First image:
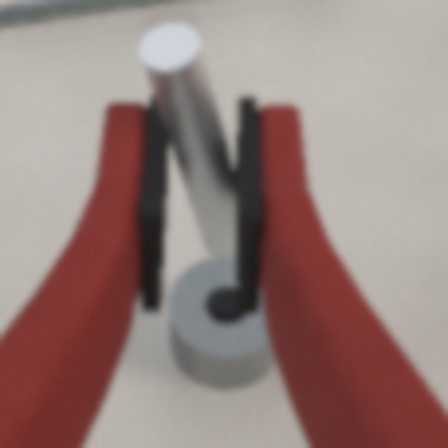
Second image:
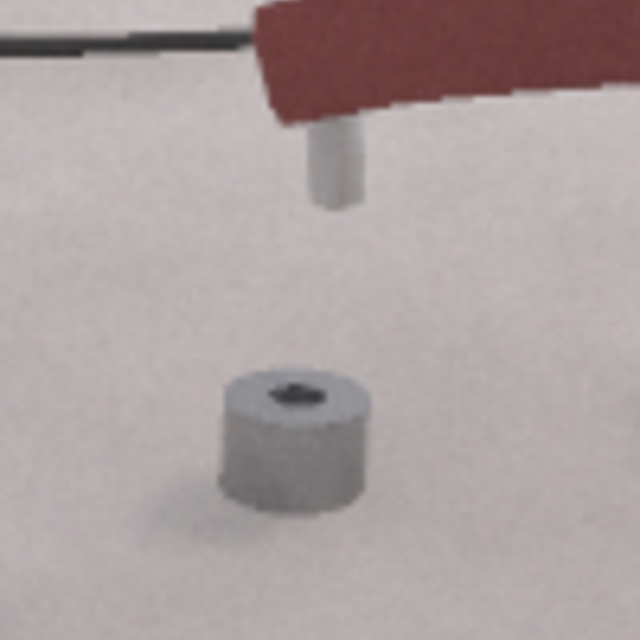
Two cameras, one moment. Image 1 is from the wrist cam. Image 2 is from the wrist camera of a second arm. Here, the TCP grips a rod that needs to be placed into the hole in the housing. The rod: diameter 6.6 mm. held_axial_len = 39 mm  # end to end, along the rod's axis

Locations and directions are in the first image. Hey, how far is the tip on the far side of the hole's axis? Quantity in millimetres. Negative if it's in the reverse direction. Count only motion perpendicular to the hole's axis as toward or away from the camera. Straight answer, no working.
-5
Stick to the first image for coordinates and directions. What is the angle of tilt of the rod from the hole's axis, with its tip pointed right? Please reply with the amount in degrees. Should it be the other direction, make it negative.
10.6
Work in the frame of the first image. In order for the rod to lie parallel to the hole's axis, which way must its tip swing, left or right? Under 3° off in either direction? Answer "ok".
Left
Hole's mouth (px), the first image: (227, 305)
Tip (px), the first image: (227, 236)
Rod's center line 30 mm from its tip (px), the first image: (185, 99)
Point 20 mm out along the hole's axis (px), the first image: (231, 234)
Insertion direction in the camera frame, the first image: [0.00, 0.64, 0.77]
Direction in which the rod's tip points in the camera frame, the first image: [0.18, 0.62, 0.76]
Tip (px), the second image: (337, 197)
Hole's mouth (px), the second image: (297, 395)
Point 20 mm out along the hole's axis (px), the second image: (306, 240)
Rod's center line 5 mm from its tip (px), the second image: (335, 159)
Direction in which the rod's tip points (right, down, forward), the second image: [0.00, 0.92, 0.39]
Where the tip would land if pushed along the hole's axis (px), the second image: (324, 407)
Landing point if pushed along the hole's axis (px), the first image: (222, 331)
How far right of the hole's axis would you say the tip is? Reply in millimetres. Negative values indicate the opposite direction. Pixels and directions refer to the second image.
3
